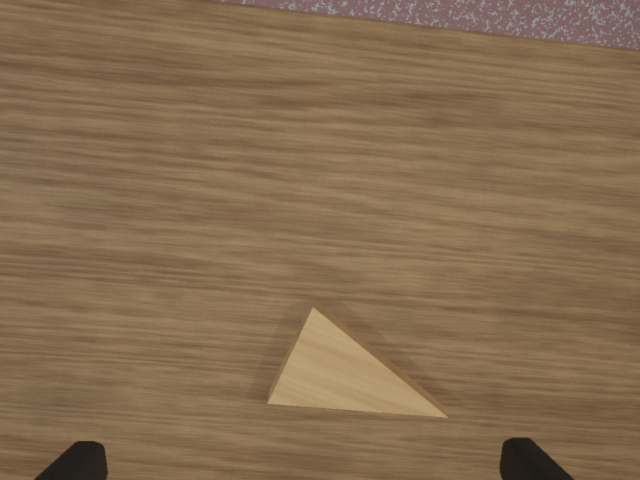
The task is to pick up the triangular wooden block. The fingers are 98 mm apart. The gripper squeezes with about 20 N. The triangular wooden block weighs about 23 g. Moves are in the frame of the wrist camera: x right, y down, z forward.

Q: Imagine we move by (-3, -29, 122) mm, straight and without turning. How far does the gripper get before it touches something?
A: About 120 mm

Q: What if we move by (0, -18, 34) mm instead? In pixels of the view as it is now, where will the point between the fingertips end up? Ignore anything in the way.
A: (310, 349)

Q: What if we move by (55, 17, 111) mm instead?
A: (416, 371)
